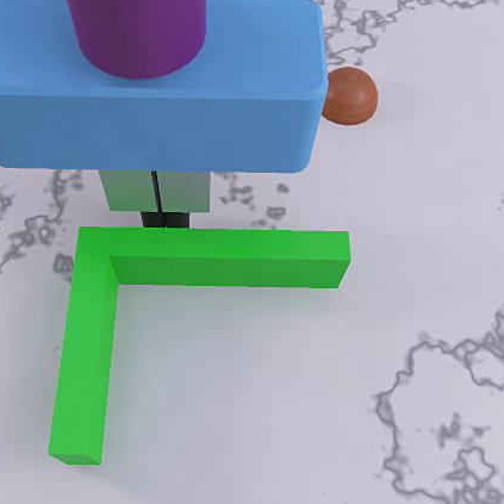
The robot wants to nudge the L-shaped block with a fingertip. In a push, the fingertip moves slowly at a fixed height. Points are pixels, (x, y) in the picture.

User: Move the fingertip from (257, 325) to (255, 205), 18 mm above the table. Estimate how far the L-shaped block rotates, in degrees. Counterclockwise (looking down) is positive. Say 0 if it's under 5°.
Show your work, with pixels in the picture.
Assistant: In the picture, it goes mostly up.
The center of mass is at (164, 297).
The push's line passes right of the center of mass.
Pushing up, right of the center of mass, turns it counterclockwise.
Answer: 31
